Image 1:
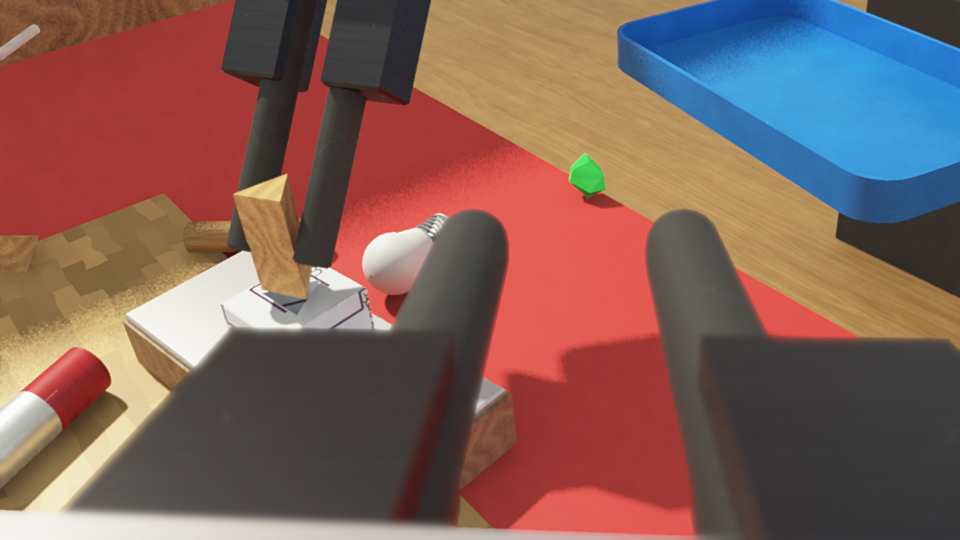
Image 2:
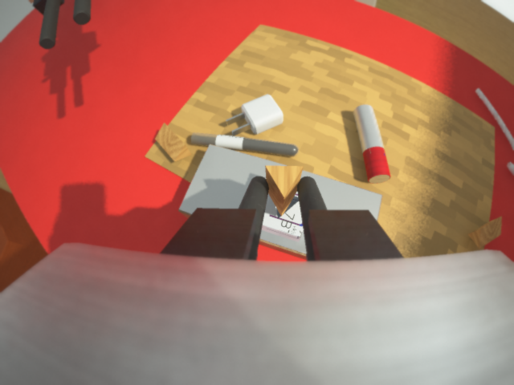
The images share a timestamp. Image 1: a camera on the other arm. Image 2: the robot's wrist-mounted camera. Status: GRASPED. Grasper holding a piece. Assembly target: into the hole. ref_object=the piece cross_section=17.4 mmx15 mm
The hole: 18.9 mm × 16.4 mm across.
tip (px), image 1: (293, 285)
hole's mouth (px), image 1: (293, 295)
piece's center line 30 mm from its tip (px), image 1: (270, 201)
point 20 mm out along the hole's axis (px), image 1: (278, 242)
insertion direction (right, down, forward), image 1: [0.10, 0.82, 0.56]
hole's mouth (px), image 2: (283, 201)
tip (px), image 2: (281, 199)
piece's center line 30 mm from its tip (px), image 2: (283, 179)
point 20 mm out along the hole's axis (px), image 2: (284, 189)
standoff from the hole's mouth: 4 mm
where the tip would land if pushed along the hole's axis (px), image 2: (281, 202)
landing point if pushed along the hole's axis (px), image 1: (296, 296)

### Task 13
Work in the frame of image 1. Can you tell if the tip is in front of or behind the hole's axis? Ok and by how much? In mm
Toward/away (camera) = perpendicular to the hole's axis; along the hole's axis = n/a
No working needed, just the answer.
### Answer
in front, 1 mm

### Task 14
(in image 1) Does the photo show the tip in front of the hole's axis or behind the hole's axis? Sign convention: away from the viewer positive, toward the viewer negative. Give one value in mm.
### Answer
-1

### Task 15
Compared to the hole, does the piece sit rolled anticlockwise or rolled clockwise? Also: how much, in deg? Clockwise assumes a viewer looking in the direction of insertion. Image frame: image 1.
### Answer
anticlockwise, 17.6°

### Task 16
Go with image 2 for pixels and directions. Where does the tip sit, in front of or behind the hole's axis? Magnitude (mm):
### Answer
0 mm
